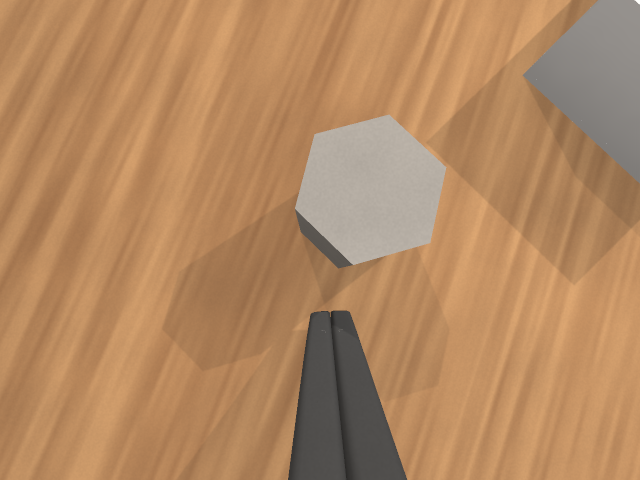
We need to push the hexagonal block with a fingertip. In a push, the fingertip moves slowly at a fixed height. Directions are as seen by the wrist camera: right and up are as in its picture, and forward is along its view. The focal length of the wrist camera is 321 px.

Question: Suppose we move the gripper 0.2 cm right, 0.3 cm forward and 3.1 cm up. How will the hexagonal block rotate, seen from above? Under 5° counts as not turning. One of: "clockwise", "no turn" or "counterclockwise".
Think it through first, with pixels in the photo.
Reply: The push goes from (330, 316) to (334, 228).
In the photo, it goes mostly up.
The center of mass is at (358, 206). Projected to the push's height, it's at (353, 214).
The push's line passes left of the center of mass.
Pushing up, left of the center of mass, turns it clockwise.
Answer: clockwise
